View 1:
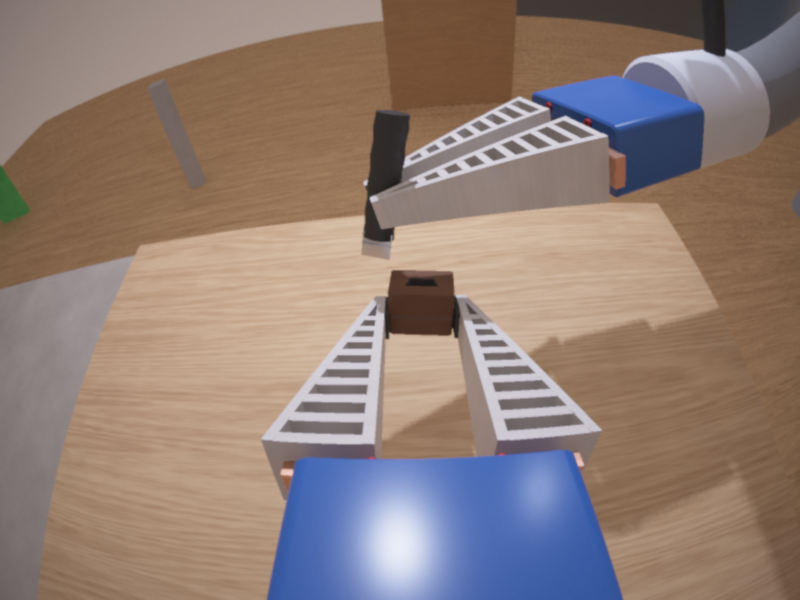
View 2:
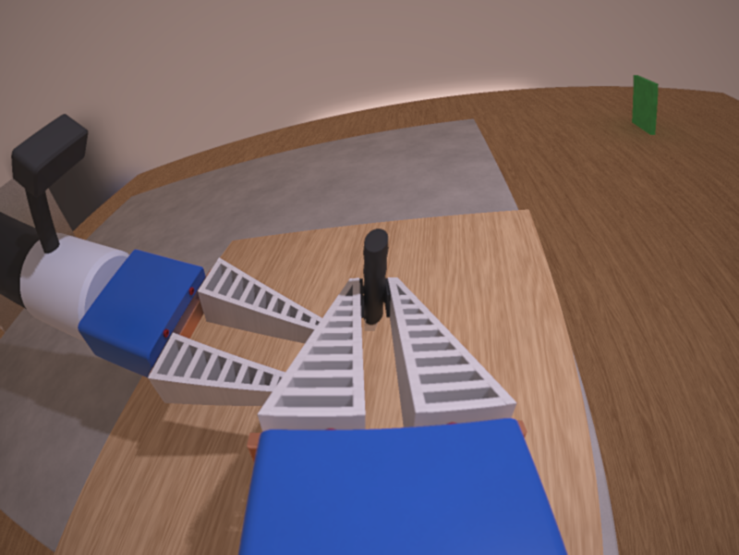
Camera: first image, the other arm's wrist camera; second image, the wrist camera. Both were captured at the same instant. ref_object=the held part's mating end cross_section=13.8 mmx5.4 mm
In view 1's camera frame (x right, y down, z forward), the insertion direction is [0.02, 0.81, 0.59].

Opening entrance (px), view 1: x=421, y=282
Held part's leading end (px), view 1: x=376, y=254
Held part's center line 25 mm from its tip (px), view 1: x=381, y=207
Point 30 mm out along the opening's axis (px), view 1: x=422, y=220
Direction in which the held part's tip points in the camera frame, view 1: [-0.12, 0.80, 0.58]
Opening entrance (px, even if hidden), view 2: x=331, y=350
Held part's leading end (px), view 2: x=373, y=322
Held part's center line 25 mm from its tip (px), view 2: x=374, y=297
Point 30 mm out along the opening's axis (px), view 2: x=329, y=314
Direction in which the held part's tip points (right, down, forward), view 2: [-0.01, 0.61, 0.79]
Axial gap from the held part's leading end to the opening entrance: 3.5 mm
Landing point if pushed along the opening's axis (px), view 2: x=372, y=326
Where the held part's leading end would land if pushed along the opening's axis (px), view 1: x=376, y=261

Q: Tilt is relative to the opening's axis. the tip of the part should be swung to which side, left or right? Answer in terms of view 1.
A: right

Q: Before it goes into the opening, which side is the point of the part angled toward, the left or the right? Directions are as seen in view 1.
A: It's angled toward the left.

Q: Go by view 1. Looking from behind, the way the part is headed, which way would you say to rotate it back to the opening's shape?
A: Counterclockwise.

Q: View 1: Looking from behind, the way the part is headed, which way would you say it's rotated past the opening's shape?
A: Clockwise.

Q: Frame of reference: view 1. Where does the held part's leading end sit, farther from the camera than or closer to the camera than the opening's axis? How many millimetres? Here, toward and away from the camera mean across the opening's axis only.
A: 19.5 mm farther

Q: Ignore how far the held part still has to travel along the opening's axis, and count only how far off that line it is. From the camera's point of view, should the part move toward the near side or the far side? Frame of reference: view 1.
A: Toward the near side.

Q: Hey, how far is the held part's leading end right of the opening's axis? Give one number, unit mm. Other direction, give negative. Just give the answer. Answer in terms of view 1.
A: -20.5

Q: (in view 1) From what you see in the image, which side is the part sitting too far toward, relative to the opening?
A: The left

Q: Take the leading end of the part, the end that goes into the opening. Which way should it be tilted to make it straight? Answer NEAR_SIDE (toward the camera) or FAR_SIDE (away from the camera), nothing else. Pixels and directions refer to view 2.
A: NEAR_SIDE
